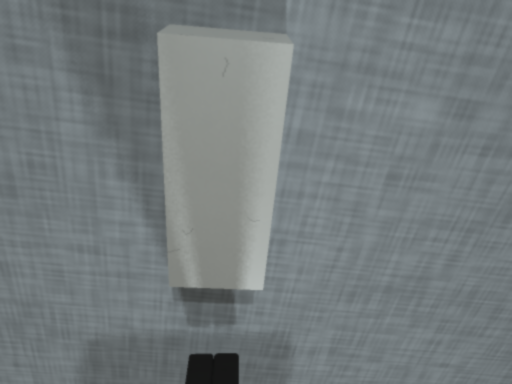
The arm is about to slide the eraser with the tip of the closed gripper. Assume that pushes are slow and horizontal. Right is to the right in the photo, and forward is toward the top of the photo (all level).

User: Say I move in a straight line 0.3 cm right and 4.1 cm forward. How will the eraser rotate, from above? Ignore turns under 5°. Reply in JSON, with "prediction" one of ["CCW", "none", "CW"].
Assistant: {"prediction": "none"}

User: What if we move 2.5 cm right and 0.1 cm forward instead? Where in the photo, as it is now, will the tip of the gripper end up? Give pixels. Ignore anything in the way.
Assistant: (296, 355)

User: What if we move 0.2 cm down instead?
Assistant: (214, 356)
